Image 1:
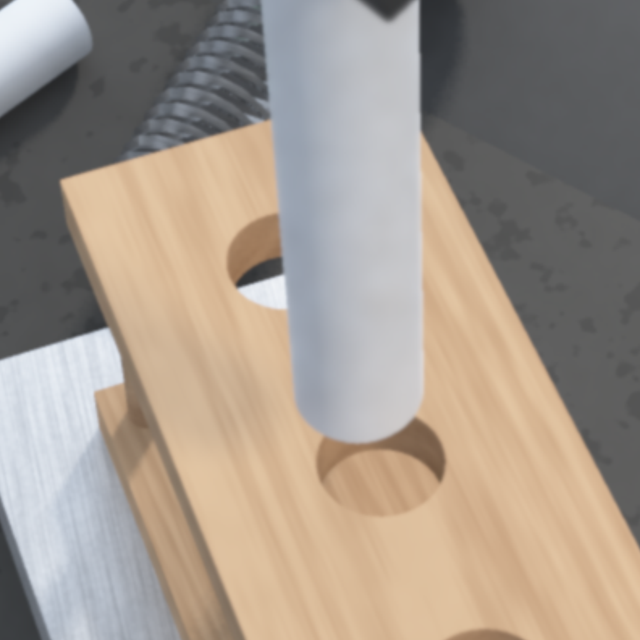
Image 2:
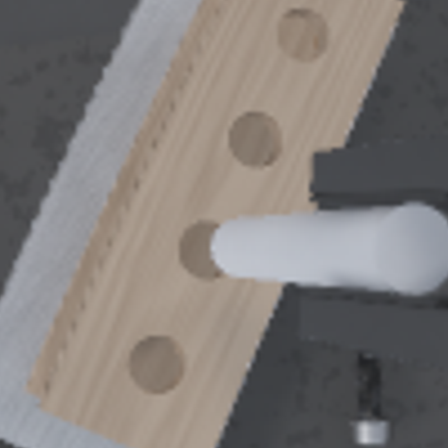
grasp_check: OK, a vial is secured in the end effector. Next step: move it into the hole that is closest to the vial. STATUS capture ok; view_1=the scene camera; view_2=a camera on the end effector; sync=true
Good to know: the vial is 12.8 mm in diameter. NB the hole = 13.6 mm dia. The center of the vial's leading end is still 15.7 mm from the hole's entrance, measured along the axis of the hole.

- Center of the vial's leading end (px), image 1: [358, 395]
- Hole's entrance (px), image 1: [380, 461]
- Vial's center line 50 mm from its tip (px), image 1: [341, 41]
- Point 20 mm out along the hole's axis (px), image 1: [381, 349]
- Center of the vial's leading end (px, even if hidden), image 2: [238, 247]
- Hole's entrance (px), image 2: [206, 250]
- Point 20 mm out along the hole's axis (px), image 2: [229, 247]
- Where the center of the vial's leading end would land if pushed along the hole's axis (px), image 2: [220, 249]
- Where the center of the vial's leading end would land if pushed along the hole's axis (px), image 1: [359, 481]

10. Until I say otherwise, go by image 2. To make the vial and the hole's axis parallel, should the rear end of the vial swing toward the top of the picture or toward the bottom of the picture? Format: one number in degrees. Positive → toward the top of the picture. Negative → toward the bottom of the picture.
+1.8

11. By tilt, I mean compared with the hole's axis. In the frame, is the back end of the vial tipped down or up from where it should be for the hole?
down

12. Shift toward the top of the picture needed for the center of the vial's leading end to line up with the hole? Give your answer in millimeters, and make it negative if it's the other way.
-0.2
